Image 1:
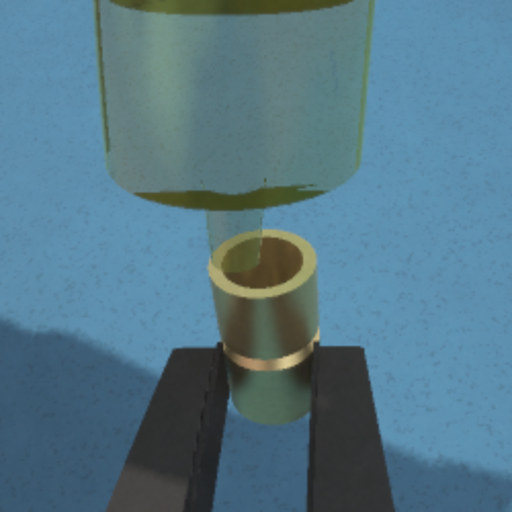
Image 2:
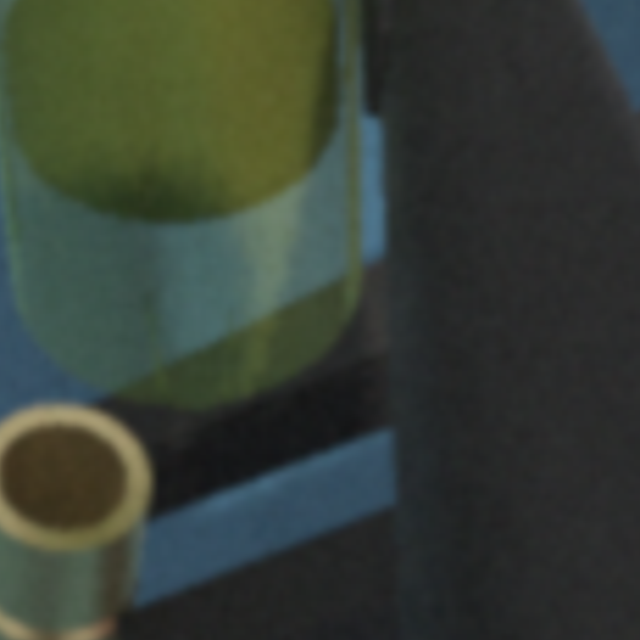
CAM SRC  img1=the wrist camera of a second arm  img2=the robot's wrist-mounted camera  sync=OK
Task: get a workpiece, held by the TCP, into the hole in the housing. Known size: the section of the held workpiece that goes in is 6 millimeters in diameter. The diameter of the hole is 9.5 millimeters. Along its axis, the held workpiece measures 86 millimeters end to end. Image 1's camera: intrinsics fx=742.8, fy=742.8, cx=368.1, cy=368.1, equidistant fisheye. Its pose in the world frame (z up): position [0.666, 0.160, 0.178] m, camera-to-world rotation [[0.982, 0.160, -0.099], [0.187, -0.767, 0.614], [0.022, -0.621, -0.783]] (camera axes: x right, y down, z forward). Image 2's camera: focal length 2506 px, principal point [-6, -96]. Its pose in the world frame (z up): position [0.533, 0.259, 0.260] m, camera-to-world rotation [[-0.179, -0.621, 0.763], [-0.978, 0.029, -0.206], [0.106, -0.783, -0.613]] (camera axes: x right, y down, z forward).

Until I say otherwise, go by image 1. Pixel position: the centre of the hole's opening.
[262, 261]
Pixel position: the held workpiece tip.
[235, 259]
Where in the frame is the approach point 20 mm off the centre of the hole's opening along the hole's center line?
[247, 106]
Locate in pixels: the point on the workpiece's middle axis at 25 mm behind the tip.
[234, 9]
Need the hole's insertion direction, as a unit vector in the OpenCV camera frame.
[-0.01, 0.68, 0.73]
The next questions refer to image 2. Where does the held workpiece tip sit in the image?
[194, 384]
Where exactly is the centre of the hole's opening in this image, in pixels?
[62, 476]
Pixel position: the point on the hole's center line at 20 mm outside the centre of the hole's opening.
[78, 287]
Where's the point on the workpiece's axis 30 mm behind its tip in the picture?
[171, 67]
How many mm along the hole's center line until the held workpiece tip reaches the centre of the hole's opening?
8 mm
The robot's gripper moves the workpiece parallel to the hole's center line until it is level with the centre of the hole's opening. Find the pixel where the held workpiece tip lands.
[184, 453]
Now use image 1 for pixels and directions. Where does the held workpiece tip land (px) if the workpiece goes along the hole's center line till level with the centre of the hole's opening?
[243, 315]
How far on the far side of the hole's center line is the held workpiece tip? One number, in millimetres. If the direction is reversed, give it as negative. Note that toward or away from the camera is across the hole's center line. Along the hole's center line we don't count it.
-9
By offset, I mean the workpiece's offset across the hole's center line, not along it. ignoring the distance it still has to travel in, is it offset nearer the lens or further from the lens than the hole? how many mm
nearer the lens, 9 mm
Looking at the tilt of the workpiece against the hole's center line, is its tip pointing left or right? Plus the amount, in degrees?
Left, 5 degrees
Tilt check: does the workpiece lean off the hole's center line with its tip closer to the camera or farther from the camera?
Closer
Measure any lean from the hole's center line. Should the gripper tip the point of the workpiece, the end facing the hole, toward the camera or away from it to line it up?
Away from it
